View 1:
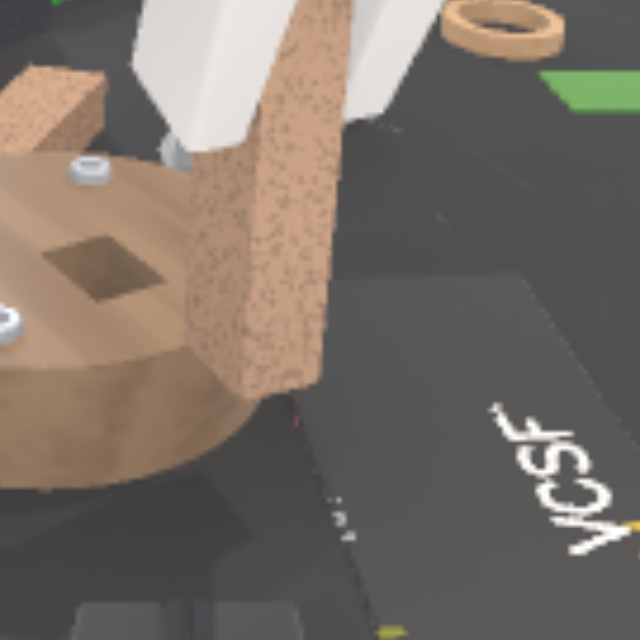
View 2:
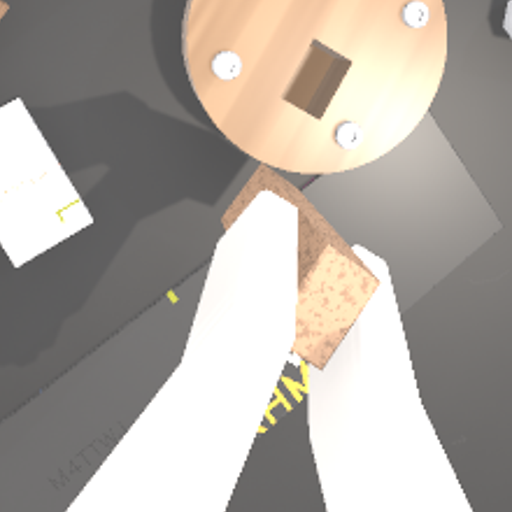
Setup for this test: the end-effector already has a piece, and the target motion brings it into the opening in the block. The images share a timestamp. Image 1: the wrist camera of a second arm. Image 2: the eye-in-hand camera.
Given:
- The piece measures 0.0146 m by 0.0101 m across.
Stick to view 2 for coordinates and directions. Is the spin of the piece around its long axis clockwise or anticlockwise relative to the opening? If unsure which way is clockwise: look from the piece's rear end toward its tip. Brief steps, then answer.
Across its tip, its midline runs from [240, 228] to [278, 176]
Matched to the opening, that would run from [243, 230] to [275, 174]
So it's rolled about 7° clockwise
Final answer: Clockwise
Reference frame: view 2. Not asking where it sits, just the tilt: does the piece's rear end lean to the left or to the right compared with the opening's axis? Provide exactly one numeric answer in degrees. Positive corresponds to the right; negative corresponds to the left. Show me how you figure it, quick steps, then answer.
Tip at [259, 202]
50 mm back along its center line: [324, 306]
If it were straight, that would be at [322, 305]
The difference has a component of 1.7 px to the right
At about 6.9 px/mm, that's 1.7 / 6.9 = 0.2 mm
Its rear end leans asin(0.2 / 50) = 0° that way
Final answer: 0
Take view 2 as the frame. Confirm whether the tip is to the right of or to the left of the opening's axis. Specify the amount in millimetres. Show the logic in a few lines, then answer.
Tip at [259, 202], opening at [317, 79]
Gap along the axis ≈ 0.4 mm
Pushed straight in, it lands at [259, 202]
Its miss has a component of 58.0 px to the left
Scale that way ≈ 4.41 px/mm
Offset = 58.0 / 4.41 = 13.2 mm
Final answer: Left, 13.2 mm
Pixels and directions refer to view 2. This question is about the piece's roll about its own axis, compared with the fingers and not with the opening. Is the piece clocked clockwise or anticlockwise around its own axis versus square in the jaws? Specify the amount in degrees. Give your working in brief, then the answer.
Across its tip, its midline runs from [240, 228] to [278, 176]
Square in the fingers, that would run from [242, 229] to [276, 175]
So it's rolled about 4° clockwise
Final answer: Clockwise, 4 degrees
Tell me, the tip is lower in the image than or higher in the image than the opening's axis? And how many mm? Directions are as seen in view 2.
Lower, 26.5 mm
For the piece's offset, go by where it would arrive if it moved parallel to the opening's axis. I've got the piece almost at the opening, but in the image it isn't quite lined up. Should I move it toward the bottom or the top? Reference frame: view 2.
top
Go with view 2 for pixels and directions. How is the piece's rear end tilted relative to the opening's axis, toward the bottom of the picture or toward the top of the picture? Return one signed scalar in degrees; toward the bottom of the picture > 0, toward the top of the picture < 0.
0
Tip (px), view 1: [249, 364]
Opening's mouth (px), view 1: [102, 267]
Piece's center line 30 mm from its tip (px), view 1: [265, 129]
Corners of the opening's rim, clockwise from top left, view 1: [38, 253], [107, 234], [169, 281], [97, 302]
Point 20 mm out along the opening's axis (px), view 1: [103, 126]
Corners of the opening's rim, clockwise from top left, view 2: [313, 38], [353, 61], [320, 120], [279, 97]
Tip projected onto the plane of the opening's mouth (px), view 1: [249, 367]
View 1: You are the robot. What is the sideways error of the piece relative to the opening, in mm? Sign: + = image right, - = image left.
+18.5 mm
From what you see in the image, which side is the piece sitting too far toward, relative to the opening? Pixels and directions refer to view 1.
The right
